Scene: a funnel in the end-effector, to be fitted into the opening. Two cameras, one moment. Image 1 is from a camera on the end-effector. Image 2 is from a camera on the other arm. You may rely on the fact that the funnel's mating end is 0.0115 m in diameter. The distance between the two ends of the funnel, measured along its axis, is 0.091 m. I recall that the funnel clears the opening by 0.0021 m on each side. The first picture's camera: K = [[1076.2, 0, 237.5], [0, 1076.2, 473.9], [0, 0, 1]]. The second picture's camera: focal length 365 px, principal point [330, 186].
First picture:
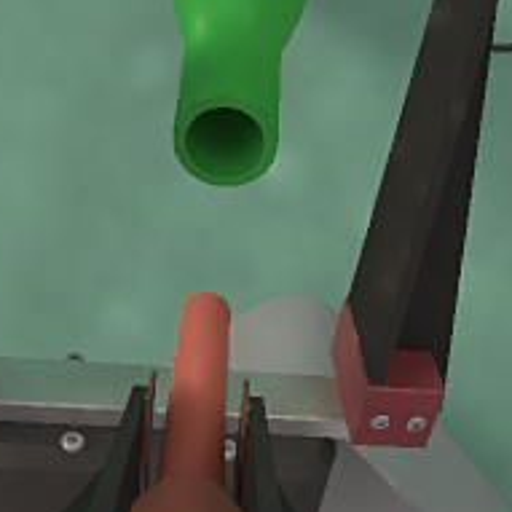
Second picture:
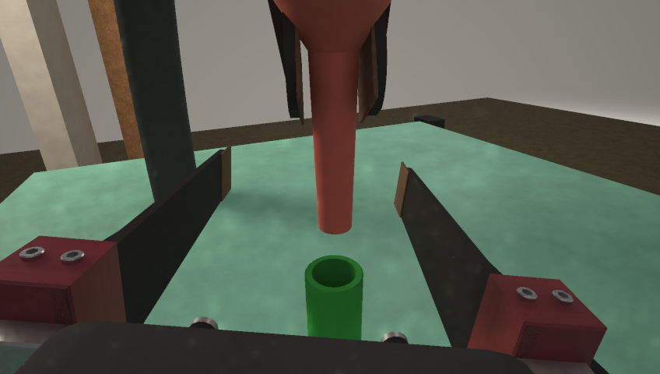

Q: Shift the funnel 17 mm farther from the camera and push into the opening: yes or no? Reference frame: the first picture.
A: No. That move goes the wrong way. Shift the funnel 17 mm closer to the camera. Then push it straight in.
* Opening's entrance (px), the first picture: [224, 143]
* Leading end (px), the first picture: [206, 310]
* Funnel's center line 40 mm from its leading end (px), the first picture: [191, 469]
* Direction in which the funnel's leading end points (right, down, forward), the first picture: [0.04, -0.76, 0.64]
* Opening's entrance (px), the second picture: [333, 272]
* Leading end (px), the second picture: [335, 225]
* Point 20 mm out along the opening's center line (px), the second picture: [333, 224]
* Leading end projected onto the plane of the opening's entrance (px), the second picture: [335, 307]
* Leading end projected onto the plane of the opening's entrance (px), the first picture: [215, 214]
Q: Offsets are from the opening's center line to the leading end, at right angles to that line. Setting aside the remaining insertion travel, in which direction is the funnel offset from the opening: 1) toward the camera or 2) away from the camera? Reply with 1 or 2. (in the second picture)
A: 1
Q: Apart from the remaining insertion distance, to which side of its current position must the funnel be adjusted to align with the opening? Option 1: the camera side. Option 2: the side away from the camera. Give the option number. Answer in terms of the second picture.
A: 2
